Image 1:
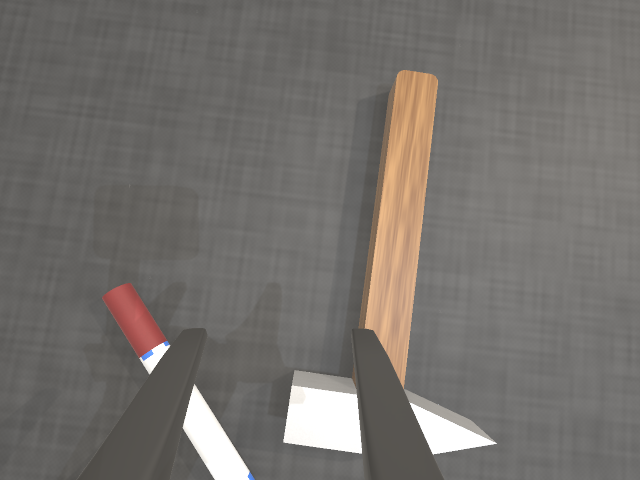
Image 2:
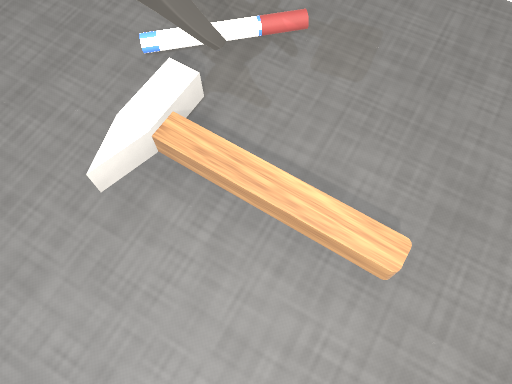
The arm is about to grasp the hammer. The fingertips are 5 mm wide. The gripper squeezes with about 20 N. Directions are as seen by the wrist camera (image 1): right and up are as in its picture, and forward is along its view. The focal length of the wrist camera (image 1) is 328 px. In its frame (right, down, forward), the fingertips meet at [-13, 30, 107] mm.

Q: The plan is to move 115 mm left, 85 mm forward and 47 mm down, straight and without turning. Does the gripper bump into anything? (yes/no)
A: yes

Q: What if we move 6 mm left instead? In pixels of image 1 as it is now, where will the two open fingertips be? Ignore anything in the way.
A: [188, 332] and [333, 332]

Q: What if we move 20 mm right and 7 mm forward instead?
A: [272, 326] and [408, 326]
